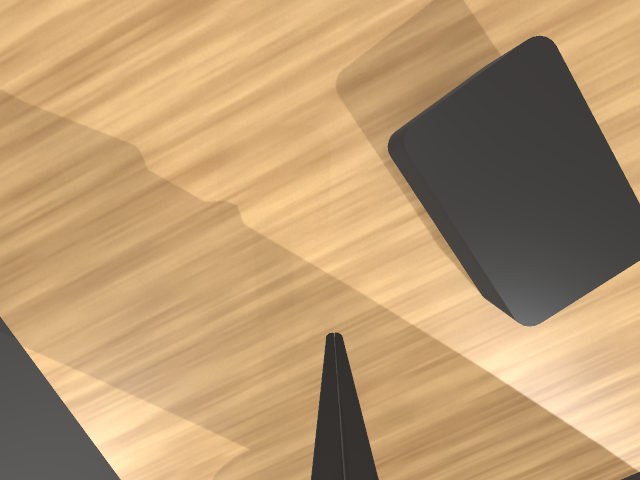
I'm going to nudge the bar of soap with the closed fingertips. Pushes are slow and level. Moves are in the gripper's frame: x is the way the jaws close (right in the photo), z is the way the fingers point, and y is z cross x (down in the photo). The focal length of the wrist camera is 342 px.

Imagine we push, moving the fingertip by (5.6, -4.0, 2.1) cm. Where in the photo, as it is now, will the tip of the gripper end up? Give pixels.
(499, 210)

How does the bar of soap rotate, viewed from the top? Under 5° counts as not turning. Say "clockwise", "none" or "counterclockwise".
none

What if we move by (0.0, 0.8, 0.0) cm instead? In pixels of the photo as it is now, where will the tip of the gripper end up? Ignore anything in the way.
(333, 348)

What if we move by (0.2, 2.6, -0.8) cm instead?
(337, 393)
